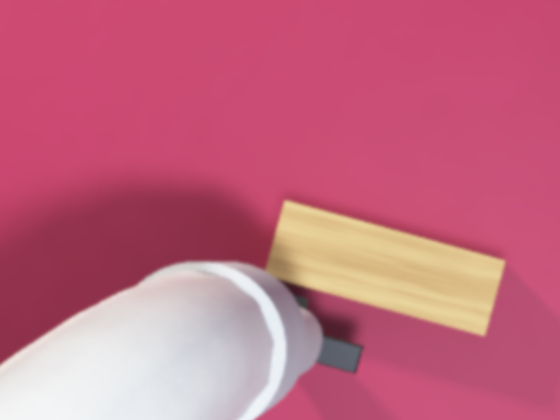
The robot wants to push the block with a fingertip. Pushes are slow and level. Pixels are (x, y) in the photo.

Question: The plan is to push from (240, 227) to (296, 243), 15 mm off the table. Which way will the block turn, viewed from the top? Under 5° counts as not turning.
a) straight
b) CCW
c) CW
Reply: a
